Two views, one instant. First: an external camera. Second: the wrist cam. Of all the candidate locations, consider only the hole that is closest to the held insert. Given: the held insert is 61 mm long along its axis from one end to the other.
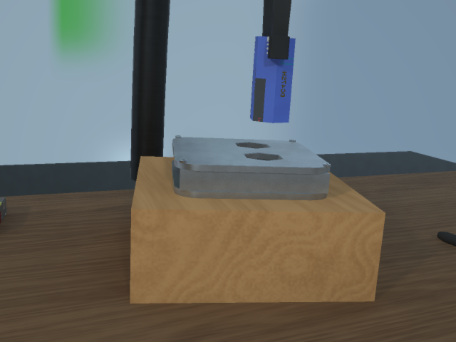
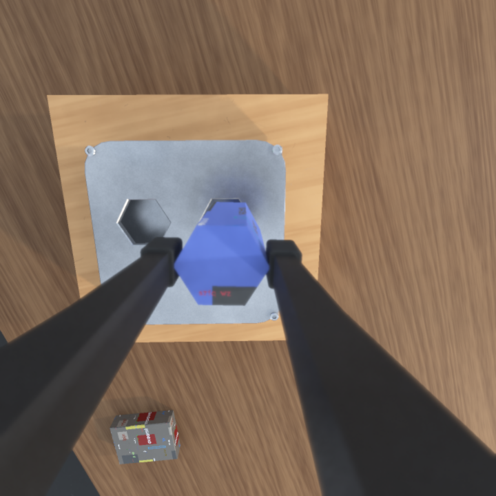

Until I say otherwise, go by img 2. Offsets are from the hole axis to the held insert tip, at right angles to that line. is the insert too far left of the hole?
no

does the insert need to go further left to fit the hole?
yes

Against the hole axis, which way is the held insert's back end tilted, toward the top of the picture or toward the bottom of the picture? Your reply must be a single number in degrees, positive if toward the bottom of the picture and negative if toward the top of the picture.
0

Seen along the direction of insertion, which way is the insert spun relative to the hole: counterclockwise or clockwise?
It's spun clockwise.

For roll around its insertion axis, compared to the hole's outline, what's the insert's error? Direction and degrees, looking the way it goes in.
Clockwise 2°

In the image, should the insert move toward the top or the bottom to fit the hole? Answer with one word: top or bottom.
bottom

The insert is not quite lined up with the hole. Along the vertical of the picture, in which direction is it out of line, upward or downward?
Upward
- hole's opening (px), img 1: (263, 156)
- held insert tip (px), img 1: (269, 120)
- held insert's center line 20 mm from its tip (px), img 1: (271, 93)
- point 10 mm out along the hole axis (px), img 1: (264, 143)
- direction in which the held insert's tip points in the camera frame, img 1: [-0.06, 0.97, 0.23]
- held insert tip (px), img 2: (229, 228)
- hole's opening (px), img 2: (225, 222)
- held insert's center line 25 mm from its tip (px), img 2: (227, 240)
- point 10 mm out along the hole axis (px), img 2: (224, 225)
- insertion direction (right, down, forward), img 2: [-0.01, -0.26, 0.96]
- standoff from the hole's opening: 29 mm
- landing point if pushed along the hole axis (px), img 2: (231, 219)
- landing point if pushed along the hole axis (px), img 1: (266, 157)
